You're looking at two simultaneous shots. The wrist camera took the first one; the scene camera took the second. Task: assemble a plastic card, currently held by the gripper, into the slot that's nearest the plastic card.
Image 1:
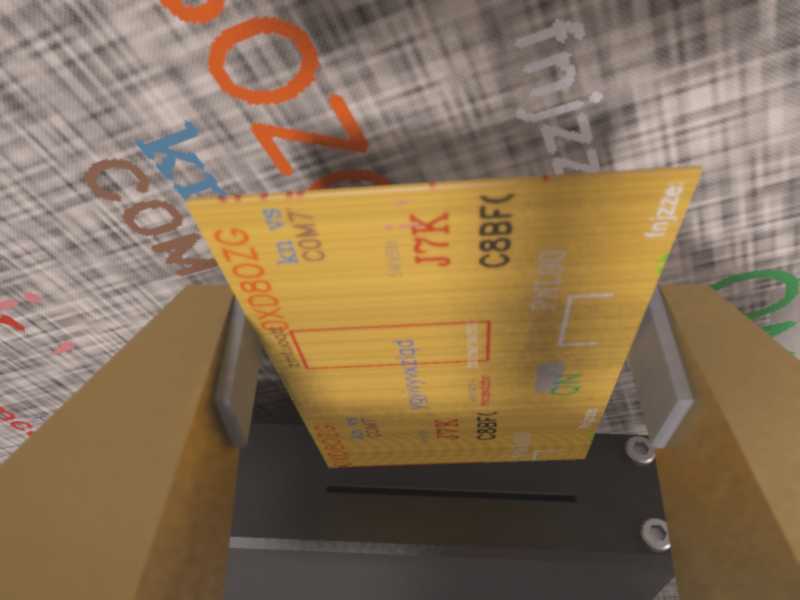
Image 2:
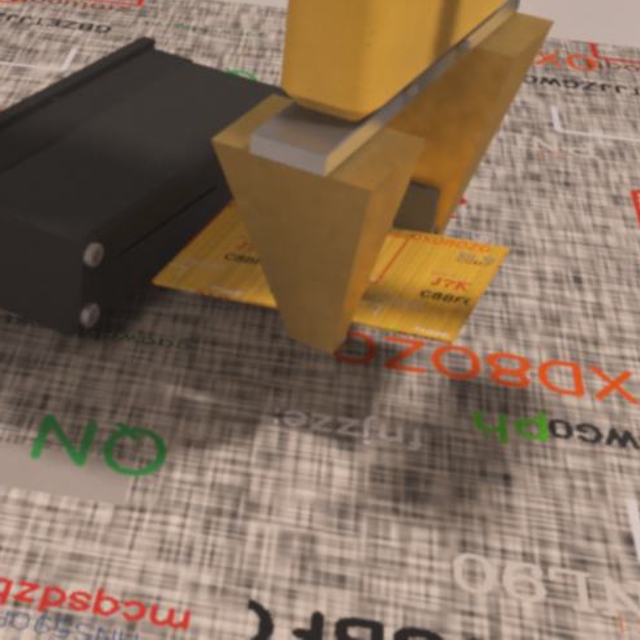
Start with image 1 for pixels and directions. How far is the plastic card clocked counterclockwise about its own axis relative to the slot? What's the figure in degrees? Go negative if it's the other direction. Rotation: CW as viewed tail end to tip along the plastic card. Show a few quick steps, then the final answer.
Across its tip, its midline runs from (335, 465) to (577, 457)
Matched to the slot, that would run from (336, 461) to (578, 462)
So it's rolled about 2° counterclockwise
So: +2
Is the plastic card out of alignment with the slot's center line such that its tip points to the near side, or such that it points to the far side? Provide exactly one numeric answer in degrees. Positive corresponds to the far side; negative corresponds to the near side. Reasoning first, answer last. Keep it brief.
If it were straight, the plastic card would be seen about 27° from end-on
It's seen about 19° from end-on
Its tail end leans 27 - 19 = 8° to the near side, so its tip points to the far side
So: +8
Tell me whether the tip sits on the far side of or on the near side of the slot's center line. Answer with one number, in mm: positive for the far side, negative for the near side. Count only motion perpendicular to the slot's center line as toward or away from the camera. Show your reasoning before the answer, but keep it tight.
Image 1: tip at (455, 461), slot at (450, 492)
Image 2: tip at (193, 239), slot at (170, 220)
Let g be the gap along the axis, d the offset away from image 1's camera, and s the offset to the right in image 1
s ≈ 0.1 mm
In image 1 it looks 6.5 mm out along the axis: 0.41 g + 0.91 d = 6.5
In image 2 it looks 8.3 mm out along the axis: 0.9 g + 0.18 d - 0.39 s = 8.3
Solving: g = 8.6 mm, d = 3.3 mm
So: +3.3
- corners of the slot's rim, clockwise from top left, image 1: (331, 485), (570, 494), (571, 500), (330, 491)
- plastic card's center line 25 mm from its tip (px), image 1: (452, 414)
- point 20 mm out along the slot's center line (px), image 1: (455, 450)
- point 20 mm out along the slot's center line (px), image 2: (229, 241)
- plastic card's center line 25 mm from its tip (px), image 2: (271, 254)
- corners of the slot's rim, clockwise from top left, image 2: (122, 252), (214, 187), (214, 190), (122, 257)
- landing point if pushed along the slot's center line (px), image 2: (168, 230)
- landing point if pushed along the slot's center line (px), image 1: (452, 479)
